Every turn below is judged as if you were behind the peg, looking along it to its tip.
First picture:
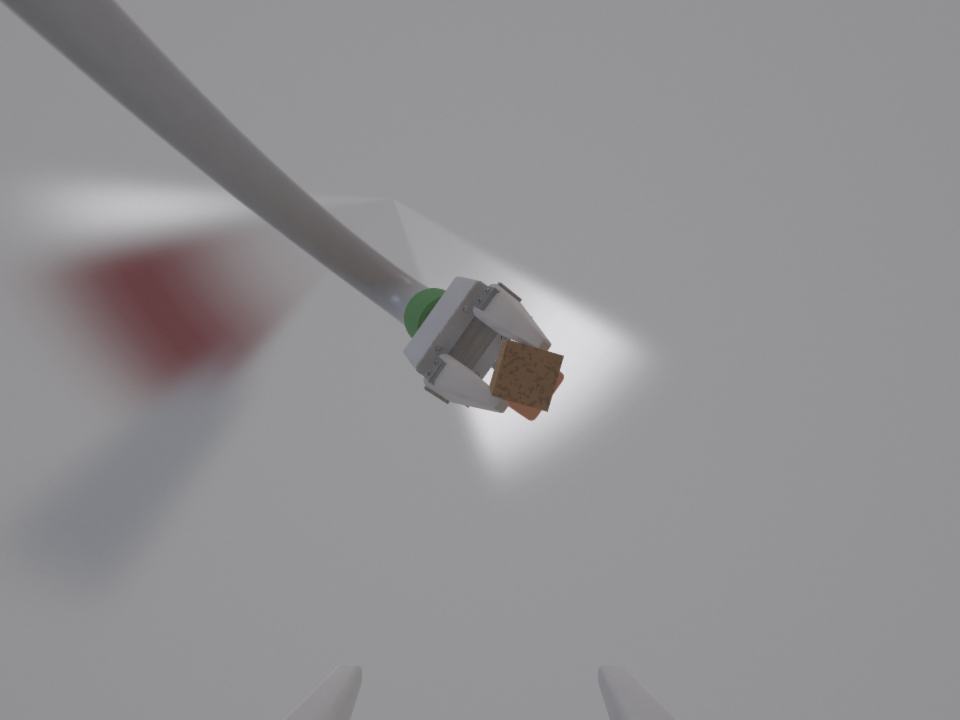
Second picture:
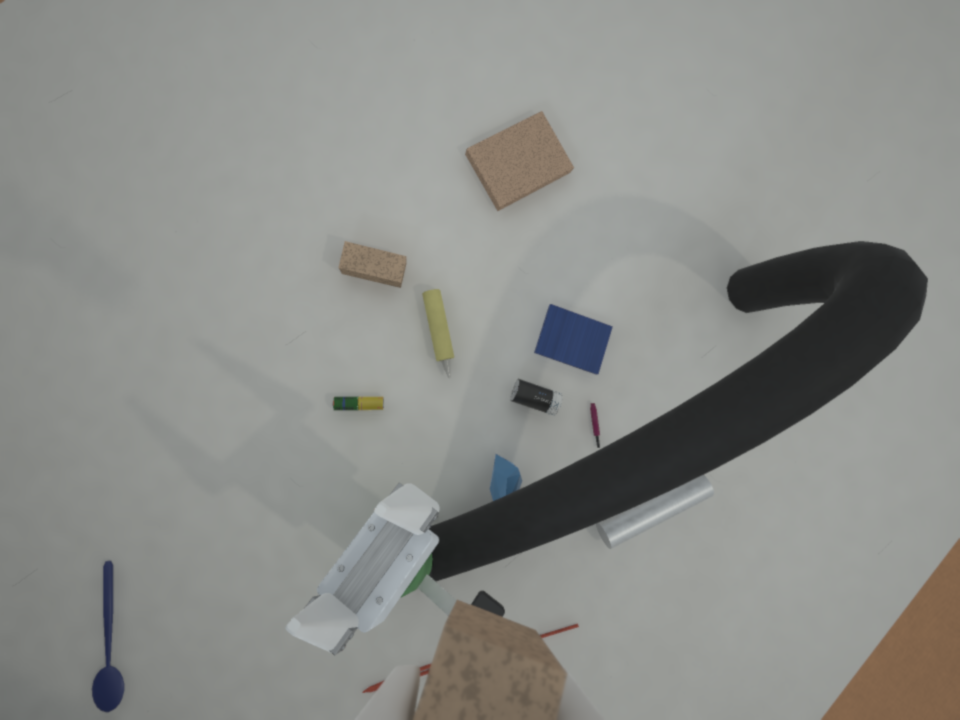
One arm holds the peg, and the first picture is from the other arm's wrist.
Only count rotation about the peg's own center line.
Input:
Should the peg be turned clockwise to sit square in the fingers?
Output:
No

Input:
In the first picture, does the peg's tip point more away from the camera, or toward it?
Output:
Toward
